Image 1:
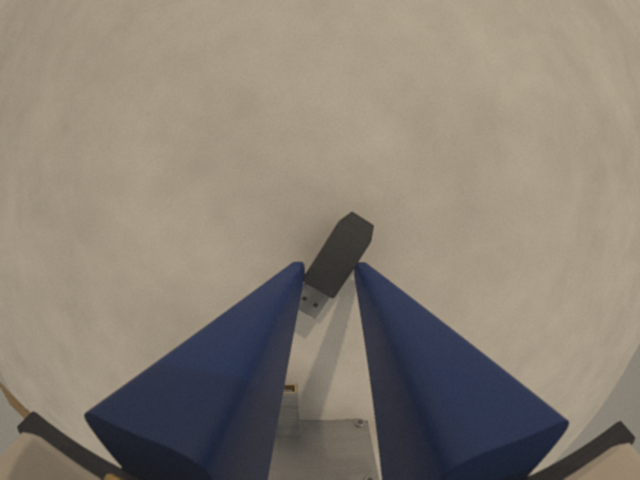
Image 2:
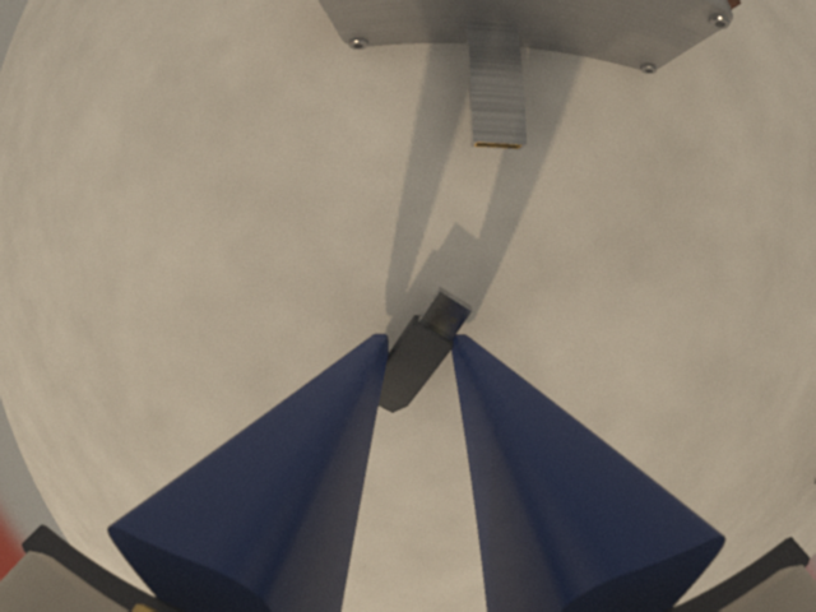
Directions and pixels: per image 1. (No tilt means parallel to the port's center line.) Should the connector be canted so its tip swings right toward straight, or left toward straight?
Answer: Right
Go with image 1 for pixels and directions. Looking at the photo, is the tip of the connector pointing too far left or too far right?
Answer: It's pointing too far left.
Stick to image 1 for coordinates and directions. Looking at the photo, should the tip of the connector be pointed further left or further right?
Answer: It should be pointed further right.
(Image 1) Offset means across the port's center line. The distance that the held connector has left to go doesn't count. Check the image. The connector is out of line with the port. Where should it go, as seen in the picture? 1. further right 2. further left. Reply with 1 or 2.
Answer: 2
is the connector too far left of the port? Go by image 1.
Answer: no
